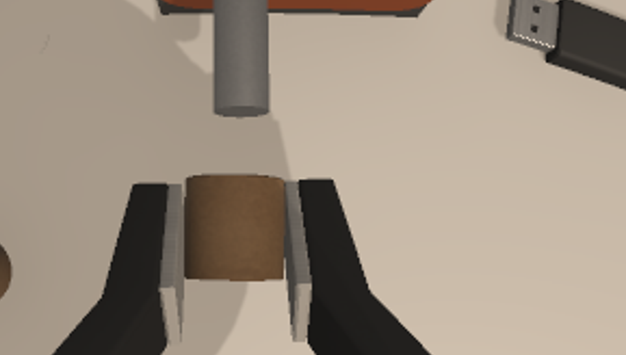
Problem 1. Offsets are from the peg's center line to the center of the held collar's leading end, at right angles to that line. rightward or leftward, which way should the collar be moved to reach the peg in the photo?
rightward
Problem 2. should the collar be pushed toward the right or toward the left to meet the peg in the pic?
toward the right
